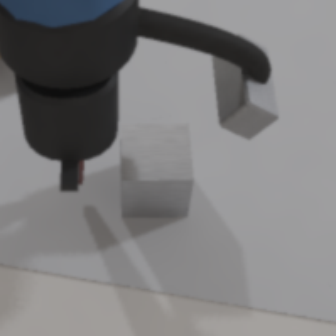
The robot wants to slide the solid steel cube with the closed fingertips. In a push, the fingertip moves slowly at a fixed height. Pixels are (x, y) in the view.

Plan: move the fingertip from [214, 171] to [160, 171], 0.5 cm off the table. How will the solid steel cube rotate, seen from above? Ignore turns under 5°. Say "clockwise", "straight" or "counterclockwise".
counterclockwise

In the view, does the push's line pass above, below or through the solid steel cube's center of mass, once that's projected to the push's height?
Above it

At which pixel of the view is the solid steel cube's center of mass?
[154, 171]

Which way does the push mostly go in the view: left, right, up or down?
left
